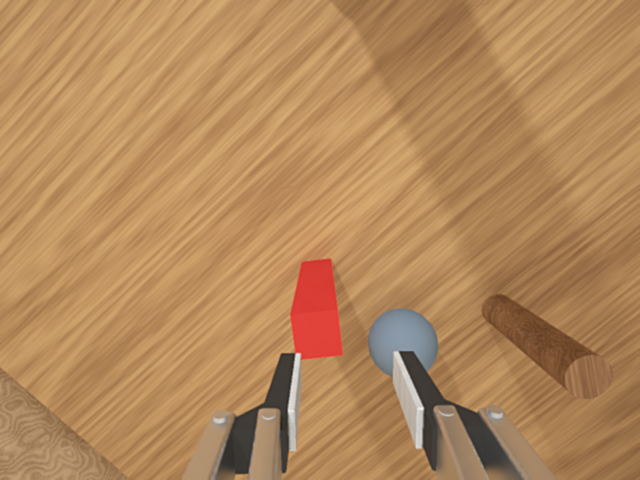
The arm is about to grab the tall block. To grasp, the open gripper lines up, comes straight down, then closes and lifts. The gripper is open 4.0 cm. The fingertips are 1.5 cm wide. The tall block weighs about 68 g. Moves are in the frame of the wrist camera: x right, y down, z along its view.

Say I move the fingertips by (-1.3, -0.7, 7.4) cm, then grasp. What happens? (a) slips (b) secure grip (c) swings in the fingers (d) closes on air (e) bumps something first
b
